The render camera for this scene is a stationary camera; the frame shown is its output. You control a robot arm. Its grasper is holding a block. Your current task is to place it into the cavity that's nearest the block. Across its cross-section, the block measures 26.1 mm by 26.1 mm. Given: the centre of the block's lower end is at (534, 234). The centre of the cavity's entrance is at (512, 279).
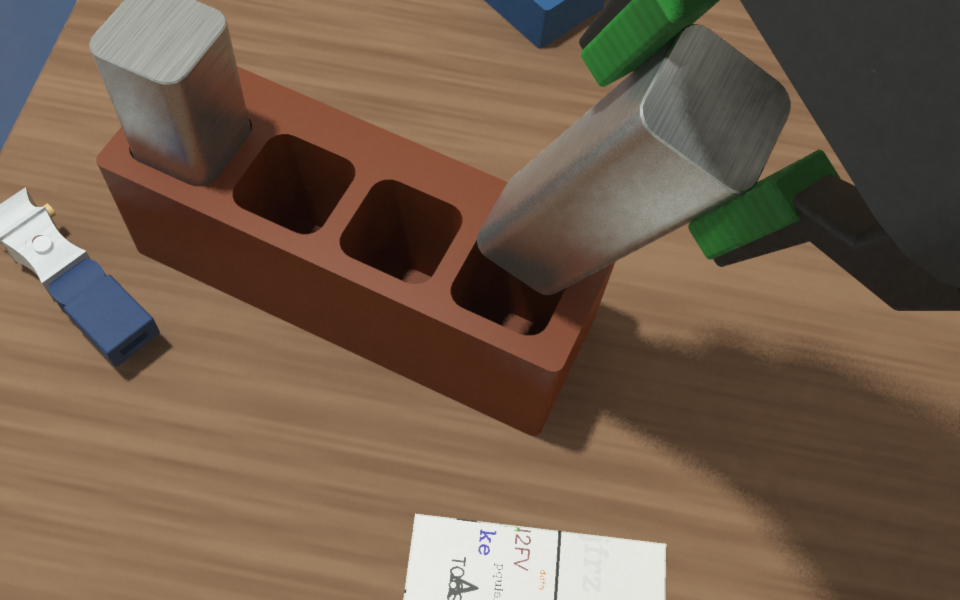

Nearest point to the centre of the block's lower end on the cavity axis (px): (515, 263)
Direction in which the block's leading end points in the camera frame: [-0.33, 0.21, 0.92]
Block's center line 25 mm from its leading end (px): (574, 206)
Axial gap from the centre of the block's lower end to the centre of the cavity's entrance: 8.3 mm
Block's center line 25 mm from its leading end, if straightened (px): (546, 179)
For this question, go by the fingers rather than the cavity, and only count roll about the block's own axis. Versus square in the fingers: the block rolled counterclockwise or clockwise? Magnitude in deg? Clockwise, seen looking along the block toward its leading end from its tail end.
26 degrees counterclockwise
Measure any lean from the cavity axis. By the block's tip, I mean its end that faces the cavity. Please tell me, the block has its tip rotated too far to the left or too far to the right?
Too far to the left.
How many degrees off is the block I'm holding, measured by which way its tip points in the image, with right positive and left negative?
-18°
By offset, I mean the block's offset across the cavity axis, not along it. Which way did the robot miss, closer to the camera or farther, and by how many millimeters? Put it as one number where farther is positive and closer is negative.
+9.7 mm
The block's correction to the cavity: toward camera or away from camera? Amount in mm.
Toward camera, 9.7 mm.
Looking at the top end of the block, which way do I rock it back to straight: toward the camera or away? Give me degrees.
Away from the camera, 11°
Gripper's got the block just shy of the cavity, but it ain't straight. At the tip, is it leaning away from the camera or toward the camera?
Away
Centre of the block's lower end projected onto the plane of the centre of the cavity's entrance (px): (530, 250)
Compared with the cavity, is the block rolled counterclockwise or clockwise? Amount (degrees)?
1 degree clockwise
